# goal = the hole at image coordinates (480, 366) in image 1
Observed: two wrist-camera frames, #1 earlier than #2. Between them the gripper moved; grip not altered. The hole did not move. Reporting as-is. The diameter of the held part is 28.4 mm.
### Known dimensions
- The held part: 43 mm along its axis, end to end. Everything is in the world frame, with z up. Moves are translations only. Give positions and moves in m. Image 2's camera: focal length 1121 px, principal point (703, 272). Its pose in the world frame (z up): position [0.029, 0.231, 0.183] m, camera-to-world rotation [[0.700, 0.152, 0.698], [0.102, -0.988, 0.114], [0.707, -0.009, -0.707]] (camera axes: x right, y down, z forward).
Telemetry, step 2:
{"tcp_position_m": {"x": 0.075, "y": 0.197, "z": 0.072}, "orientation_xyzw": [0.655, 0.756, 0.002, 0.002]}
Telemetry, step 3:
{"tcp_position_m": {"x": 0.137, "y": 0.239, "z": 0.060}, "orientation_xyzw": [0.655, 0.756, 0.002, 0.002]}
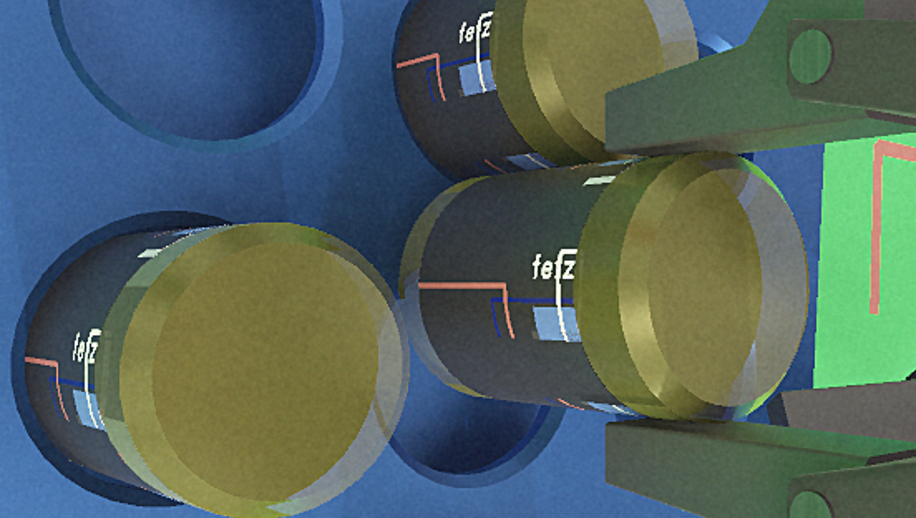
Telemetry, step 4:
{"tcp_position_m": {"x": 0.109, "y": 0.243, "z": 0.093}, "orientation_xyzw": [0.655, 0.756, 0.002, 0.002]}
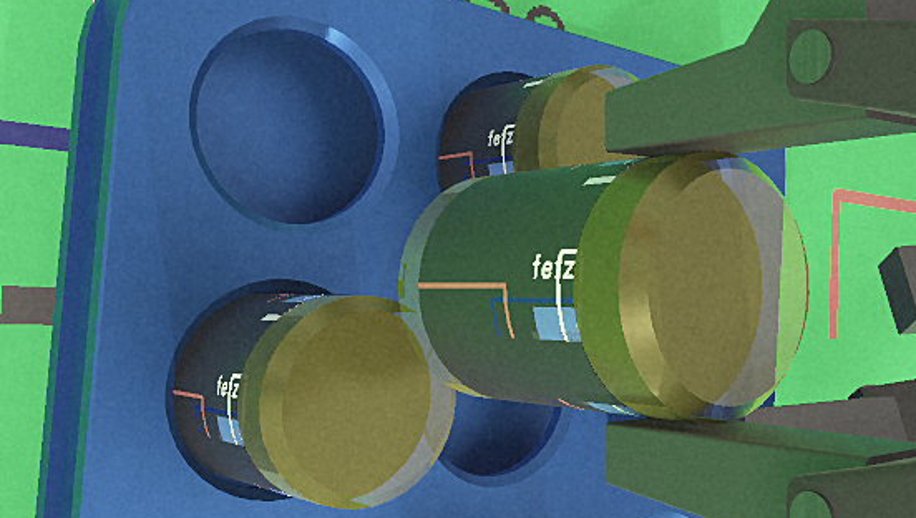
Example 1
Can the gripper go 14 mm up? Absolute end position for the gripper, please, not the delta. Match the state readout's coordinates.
{"x": 0.109, "y": 0.243, "z": 0.107}
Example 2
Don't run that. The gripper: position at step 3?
{"x": 0.137, "y": 0.239, "z": 0.060}
